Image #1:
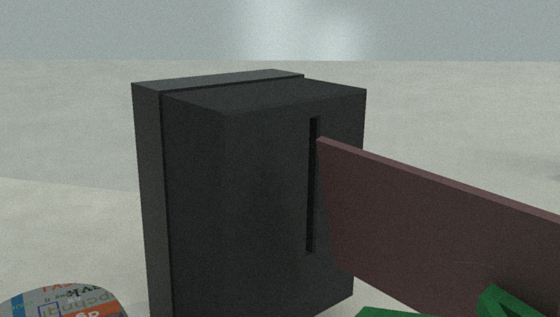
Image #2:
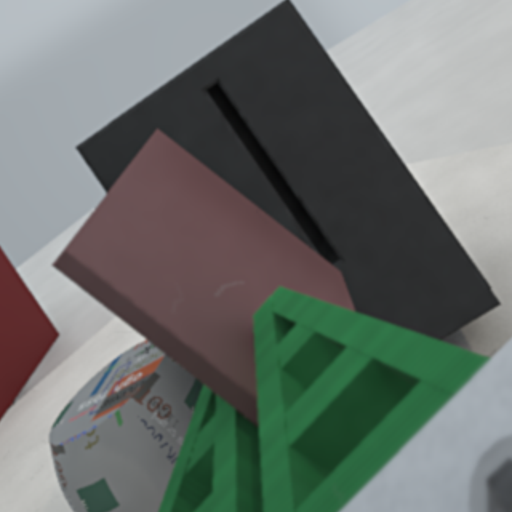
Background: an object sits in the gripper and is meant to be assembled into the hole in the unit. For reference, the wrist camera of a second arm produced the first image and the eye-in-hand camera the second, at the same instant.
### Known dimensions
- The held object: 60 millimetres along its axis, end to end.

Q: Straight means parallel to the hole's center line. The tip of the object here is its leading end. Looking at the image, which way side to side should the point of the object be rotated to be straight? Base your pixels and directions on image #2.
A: Right
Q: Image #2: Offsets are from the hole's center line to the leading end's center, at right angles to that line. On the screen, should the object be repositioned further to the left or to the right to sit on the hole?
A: It should be repositioned further to the right.
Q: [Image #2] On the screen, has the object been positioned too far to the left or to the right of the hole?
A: It has been positioned too far to the left.
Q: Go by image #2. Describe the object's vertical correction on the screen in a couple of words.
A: Move it up
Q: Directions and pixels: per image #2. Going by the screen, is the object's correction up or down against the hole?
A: The correction is up on the screen.
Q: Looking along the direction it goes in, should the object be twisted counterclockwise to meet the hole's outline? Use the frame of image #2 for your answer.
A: No.
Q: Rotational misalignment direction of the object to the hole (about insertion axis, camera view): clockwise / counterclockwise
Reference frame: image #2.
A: counterclockwise
